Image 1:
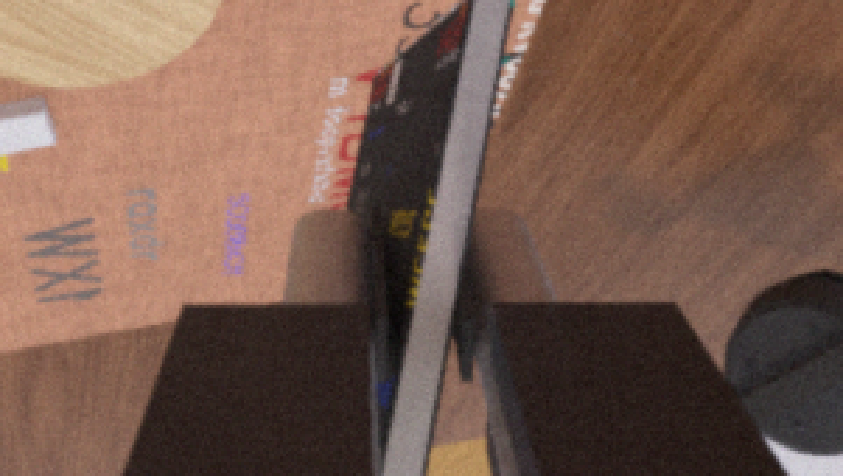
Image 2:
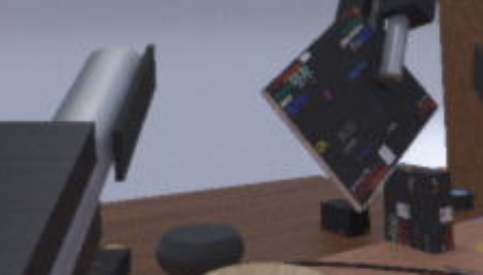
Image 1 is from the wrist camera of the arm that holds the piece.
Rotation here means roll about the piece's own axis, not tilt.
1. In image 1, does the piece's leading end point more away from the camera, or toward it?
away
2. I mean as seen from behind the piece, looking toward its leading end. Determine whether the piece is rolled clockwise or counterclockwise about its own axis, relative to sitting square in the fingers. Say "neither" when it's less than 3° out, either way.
clockwise
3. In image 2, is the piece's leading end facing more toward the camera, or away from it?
toward
